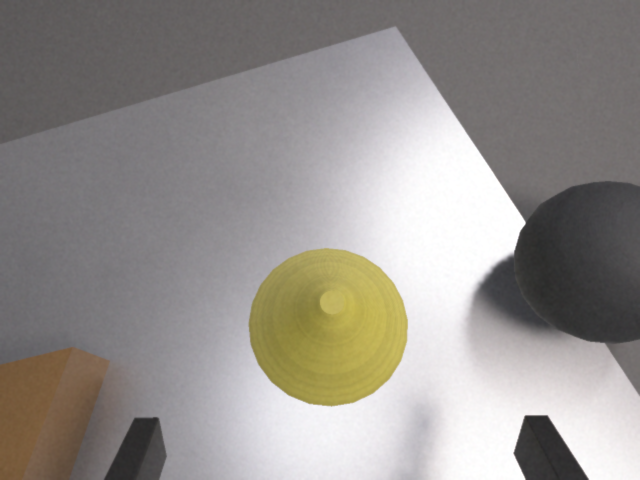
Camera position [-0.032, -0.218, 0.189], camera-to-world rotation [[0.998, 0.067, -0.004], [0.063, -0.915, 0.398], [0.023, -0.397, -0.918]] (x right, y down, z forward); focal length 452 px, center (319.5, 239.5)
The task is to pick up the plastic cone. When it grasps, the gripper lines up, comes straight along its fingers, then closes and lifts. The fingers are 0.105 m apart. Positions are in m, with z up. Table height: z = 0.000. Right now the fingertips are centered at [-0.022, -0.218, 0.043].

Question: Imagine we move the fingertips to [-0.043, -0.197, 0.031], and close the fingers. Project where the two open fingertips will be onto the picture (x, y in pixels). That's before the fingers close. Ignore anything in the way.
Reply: [125, 365] and [434, 364]

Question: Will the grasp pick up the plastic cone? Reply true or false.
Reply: false

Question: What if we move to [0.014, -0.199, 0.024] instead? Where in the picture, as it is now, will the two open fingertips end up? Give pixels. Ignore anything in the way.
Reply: [290, 387] and [589, 386]

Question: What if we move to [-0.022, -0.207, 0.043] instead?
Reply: [170, 400] and [514, 398]
